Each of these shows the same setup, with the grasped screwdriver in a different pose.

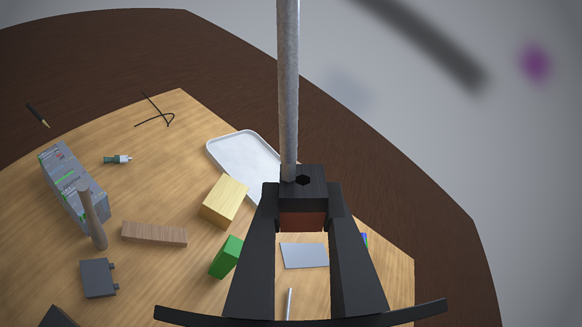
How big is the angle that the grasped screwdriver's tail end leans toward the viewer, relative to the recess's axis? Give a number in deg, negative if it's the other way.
-2
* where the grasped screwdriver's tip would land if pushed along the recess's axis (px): (288, 178)
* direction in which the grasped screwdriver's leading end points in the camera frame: [0.00, 0.79, 0.61]

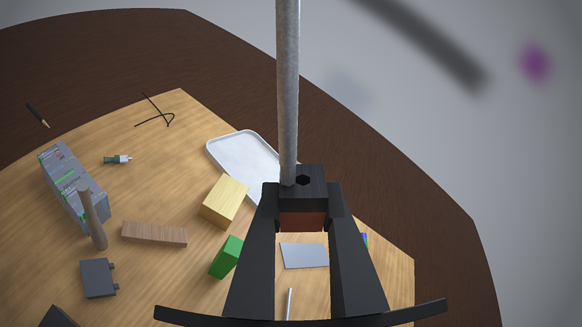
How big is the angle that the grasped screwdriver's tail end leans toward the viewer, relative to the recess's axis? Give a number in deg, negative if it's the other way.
0
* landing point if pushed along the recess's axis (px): (287, 182)
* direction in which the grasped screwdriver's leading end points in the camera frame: [0.00, 0.77, 0.63]

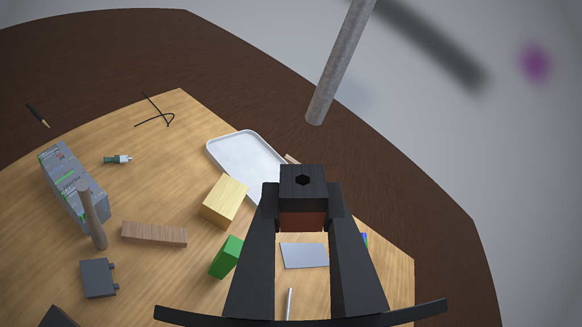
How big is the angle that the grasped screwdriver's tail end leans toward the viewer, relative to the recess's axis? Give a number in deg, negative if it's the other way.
-3
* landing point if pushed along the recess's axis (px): (308, 175)
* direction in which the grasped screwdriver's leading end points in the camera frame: [-0.31, 0.75, 0.58]

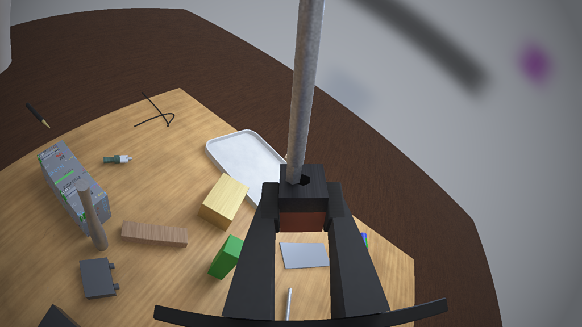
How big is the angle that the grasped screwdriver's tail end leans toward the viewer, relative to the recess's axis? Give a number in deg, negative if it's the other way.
3
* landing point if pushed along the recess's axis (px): (293, 180)
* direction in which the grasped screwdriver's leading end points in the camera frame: [-0.06, 0.73, 0.68]

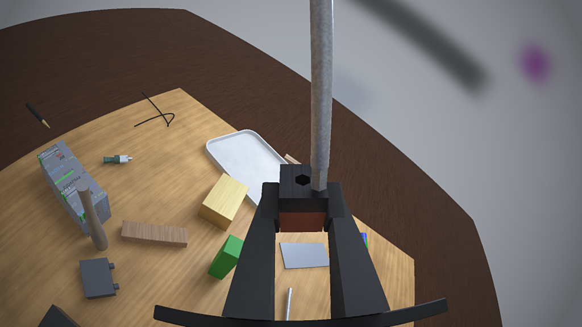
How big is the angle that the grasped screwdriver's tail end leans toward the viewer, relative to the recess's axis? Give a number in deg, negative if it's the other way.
-7
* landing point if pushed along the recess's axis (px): (318, 190)
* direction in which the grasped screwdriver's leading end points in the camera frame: [0.04, 0.85, 0.53]
